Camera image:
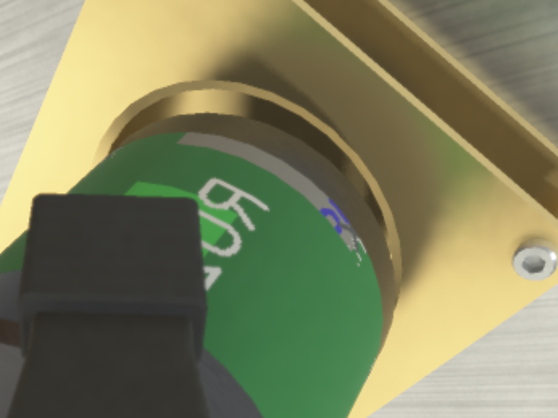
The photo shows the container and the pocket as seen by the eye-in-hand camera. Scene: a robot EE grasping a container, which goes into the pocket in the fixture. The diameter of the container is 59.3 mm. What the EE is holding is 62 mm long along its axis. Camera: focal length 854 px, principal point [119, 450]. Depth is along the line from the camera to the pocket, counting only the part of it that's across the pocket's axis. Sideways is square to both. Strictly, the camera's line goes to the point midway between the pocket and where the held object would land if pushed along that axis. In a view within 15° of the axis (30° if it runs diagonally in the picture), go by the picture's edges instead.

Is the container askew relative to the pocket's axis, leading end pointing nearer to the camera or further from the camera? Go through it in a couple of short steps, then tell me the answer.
If it were straight, the container would be seen about 43° from end-on
It's seen about 40° from end-on
Its back end leans 43 - 40 = 3° nearer to the camera, so its leading end points further from the camera
So: Further

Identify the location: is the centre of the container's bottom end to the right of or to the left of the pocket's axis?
Right

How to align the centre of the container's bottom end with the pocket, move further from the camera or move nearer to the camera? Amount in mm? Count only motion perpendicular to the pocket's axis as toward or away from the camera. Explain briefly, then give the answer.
Leading end at [232, 271], pocket at [232, 250]
Gap along the axis ≈ 9.9 mm
Pushed straight in, it lands at [255, 242]
Its miss has a component of 21.7 px nearer to the camera
Scale that way ≈ 4.15 px/mm
Offset = 21.7 / 4.15 = 5.2 mm
So: Further, 5.2 mm

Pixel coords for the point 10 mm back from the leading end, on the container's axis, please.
[209, 301]

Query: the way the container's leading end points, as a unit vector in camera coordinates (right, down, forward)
[0.48, -0.65, 0.59]

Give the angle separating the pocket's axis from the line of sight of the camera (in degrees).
42°

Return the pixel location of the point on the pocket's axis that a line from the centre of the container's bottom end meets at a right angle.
[208, 279]
